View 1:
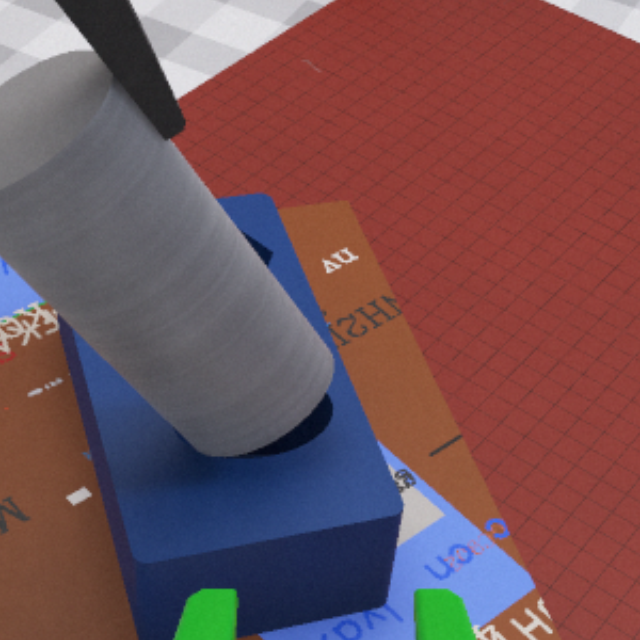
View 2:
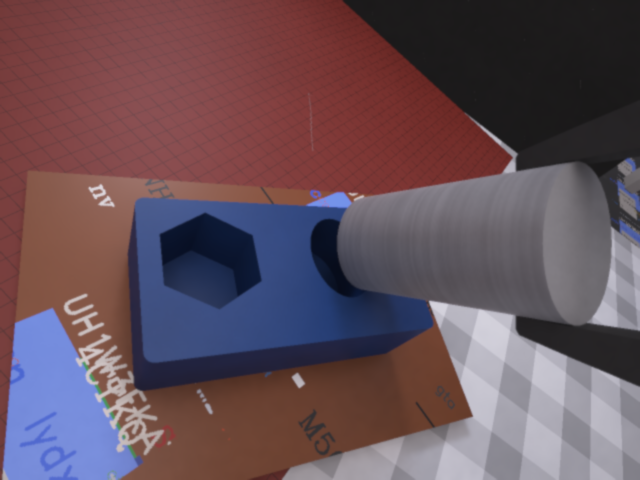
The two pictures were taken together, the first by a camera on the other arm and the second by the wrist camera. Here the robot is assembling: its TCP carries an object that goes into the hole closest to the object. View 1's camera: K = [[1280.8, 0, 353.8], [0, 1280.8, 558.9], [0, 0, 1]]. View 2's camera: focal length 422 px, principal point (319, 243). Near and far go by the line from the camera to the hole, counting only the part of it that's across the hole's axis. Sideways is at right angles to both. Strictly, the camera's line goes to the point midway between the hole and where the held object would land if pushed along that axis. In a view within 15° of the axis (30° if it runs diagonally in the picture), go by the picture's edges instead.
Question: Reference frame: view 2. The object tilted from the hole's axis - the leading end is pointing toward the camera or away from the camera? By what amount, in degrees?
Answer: away, 20°

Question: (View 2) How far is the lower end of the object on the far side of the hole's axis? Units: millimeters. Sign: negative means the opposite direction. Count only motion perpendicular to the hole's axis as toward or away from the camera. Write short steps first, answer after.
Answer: View 2: leading end at (365, 243), hole at (340, 256)
View 1: leading end at (259, 396), hole at (253, 413)
Let g be the gap along the axis, d the offset away from view 2's camera, and s the offset to the right in view 2
s ≈ 4.1 mm
In view 2 it looks 11.6 mm out along the axis: 0.66 g + 0.75 d - 0.01 s = 11.6
In view 1 it looks 4.0 mm out along the axis: 0.69 g - 0.44 d - 0.58 s = 4.0
Solving: g = 12.3 mm, d = 4.7 mm
So: 4.7

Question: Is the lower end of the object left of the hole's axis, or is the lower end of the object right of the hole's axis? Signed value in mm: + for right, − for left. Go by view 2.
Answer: 4.1

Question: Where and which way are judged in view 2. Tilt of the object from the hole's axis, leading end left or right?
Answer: left
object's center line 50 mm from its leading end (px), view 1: (146, 269)
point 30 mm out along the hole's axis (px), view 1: (256, 323)
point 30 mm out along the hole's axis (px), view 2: (374, 220)
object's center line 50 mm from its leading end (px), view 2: (450, 243)
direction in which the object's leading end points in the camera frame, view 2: [-0.47, 0.00, 0.88]
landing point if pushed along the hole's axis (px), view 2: (352, 256)
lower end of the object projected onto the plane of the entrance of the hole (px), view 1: (258, 431)
